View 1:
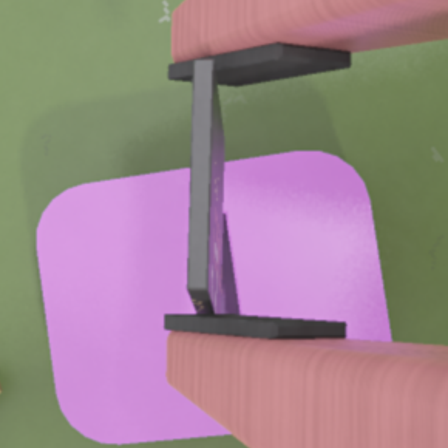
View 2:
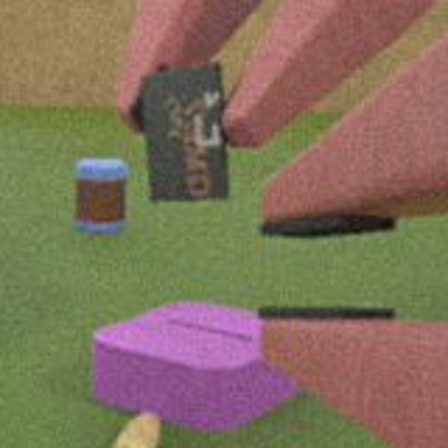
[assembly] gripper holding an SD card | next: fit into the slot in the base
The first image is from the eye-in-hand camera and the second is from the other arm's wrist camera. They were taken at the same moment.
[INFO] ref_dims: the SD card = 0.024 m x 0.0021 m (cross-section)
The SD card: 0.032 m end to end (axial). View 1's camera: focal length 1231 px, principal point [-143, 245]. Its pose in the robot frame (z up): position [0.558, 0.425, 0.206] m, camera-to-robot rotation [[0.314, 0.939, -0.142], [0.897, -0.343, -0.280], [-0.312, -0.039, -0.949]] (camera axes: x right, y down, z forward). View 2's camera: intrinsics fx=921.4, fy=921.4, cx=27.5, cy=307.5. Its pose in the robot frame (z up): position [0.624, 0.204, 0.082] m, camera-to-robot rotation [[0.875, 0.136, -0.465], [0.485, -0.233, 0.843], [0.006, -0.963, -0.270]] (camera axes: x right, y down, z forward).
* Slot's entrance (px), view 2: [208, 328]
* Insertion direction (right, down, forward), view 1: [0.31, 0.04, 0.95]
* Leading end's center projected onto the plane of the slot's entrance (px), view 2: [182, 322]
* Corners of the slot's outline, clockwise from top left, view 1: [204, 215], [225, 212], [250, 379], [228, 382]
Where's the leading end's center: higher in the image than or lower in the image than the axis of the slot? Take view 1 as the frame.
Higher
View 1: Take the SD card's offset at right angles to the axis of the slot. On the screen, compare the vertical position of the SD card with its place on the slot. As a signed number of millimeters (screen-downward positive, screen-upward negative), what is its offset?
-8 mm
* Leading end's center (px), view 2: [188, 200]
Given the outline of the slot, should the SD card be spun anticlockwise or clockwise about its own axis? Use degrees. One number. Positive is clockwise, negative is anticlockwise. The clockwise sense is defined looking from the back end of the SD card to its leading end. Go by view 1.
-9
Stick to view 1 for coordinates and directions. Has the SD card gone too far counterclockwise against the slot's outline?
No
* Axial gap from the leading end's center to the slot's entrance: 32 mm
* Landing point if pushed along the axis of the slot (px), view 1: [221, 245]
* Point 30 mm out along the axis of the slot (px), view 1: [220, 297]
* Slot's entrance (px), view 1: [226, 297]
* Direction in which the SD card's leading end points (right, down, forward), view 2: [0.10, 0.98, 0.16]
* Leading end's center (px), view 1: [214, 235]
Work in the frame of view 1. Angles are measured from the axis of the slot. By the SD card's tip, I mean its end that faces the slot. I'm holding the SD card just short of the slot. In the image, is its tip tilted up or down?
Down
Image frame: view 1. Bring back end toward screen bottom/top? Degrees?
Toward screen bottom, 9°
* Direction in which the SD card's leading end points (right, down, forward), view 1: [0.31, 0.19, 0.93]
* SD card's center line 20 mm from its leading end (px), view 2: [183, 119]
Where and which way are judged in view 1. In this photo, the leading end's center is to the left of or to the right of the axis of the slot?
Left
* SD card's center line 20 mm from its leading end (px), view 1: [206, 198]
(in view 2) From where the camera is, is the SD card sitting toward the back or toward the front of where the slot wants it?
back
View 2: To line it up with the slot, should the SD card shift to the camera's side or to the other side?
the camera's side
